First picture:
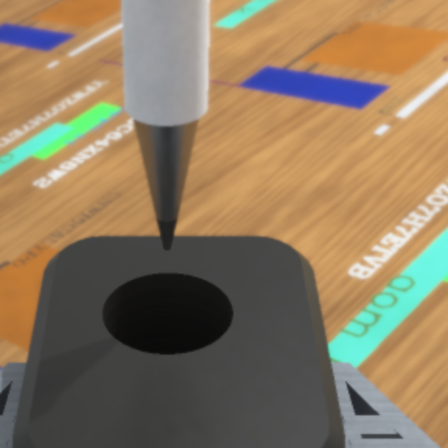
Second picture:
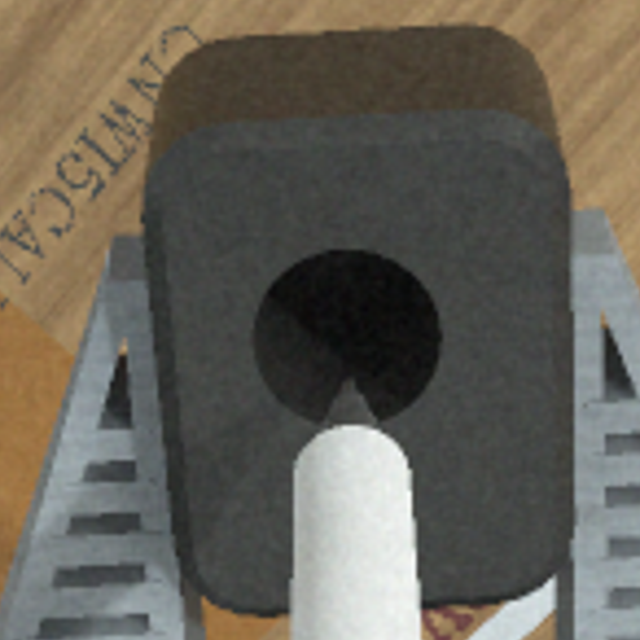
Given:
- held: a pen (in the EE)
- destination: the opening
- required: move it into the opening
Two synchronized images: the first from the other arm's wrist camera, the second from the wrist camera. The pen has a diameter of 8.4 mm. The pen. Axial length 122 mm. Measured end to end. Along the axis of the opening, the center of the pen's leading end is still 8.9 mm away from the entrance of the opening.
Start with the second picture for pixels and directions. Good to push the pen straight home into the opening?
Yes. It's lined up and straight, so guide it straight in.
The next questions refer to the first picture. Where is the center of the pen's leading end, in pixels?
(167, 248)
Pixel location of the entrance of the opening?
(167, 311)
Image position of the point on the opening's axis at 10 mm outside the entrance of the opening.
(167, 240)
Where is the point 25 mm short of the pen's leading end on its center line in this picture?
(165, 36)
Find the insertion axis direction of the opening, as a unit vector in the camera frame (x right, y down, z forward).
[0.00, 0.83, 0.55]
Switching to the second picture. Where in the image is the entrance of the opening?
(347, 340)
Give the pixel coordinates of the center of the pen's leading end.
(348, 384)
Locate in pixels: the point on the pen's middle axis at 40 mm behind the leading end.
(356, 624)
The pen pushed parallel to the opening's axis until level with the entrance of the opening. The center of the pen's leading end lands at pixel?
(347, 340)
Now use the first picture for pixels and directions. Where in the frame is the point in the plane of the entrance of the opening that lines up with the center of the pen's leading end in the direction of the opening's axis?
(167, 311)
